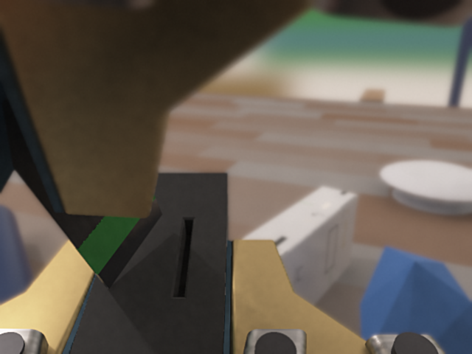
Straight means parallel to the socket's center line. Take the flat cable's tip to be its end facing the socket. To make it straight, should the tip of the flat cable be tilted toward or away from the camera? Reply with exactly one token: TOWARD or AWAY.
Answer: TOWARD
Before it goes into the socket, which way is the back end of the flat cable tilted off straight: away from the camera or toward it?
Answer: The back end is tilted 6° toward the camera.
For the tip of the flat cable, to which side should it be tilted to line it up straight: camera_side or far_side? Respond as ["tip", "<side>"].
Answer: ["tip", "camera_side"]
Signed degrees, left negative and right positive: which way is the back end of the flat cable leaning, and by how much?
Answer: -9°
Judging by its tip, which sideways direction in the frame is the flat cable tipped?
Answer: Right
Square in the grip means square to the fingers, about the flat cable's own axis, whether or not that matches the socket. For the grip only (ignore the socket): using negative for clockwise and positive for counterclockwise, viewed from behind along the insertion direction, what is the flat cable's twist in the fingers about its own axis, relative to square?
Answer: -25°
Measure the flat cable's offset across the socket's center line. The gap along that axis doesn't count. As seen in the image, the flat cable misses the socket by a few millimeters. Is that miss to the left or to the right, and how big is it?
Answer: To the left, 6.5 mm
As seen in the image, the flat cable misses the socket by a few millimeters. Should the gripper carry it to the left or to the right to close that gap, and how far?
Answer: To the right, 6.5 mm
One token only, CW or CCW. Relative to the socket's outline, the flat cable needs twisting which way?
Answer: CCW
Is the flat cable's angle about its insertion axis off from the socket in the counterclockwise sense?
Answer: No.
